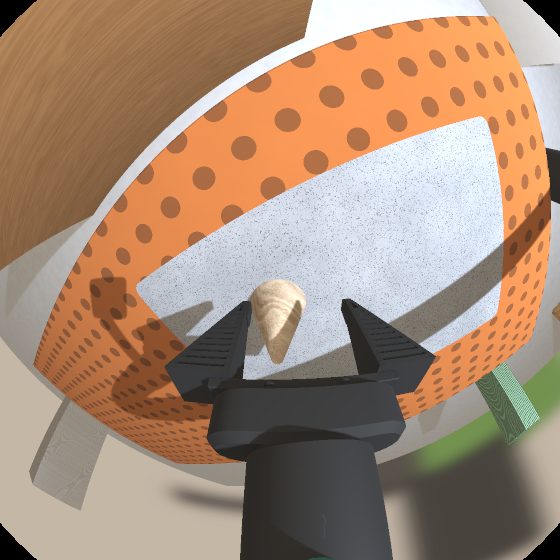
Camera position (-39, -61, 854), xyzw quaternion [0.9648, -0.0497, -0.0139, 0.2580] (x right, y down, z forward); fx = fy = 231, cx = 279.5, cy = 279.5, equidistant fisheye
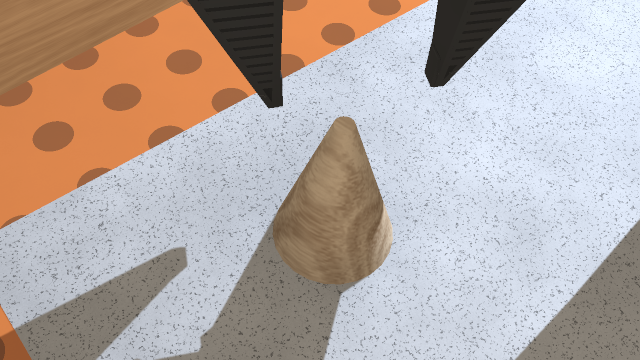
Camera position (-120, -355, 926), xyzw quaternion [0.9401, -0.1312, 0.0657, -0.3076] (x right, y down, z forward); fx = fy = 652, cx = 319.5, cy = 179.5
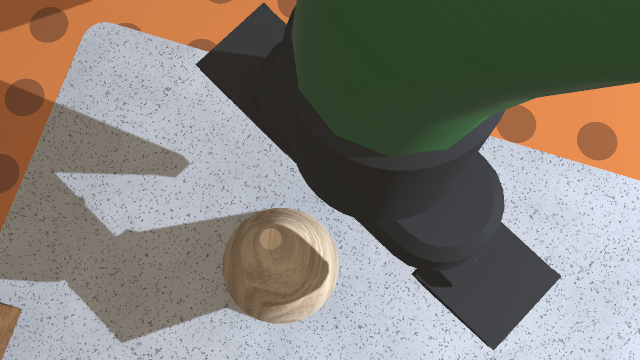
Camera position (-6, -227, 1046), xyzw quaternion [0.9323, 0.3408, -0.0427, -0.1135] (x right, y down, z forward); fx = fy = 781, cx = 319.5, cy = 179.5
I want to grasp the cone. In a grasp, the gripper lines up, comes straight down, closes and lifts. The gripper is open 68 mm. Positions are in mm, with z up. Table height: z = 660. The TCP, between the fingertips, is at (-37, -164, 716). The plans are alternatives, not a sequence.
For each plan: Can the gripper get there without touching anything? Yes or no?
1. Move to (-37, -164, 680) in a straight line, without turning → Yes
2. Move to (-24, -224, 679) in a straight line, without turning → No
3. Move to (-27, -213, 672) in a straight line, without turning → No
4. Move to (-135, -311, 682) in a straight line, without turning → Yes
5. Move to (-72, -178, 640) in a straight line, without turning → No
